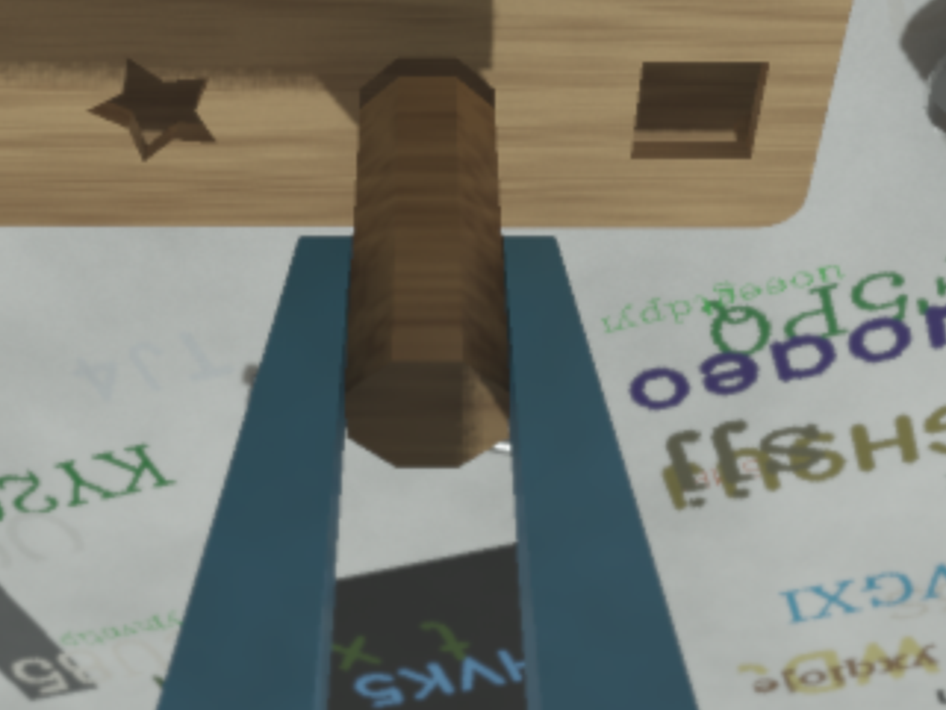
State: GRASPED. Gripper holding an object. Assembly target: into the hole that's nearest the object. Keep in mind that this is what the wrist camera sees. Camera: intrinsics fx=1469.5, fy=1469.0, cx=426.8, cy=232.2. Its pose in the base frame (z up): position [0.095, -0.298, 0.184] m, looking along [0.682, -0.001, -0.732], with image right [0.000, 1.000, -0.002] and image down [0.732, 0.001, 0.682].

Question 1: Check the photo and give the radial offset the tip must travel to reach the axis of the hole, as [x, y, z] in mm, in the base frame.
[0.0, 0.0, 0.0]
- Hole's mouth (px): (427, 111)
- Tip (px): (427, 130)
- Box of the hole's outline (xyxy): [359, 56, 494, 162]
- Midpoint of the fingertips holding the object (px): (427, 262)
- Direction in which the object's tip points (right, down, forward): [0.00, -0.68, 0.73]
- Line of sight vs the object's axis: 39°
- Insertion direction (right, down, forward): [0.00, -0.68, 0.73]
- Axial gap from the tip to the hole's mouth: 4.2 mm
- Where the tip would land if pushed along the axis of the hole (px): (427, 111)
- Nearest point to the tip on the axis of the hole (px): (427, 130)
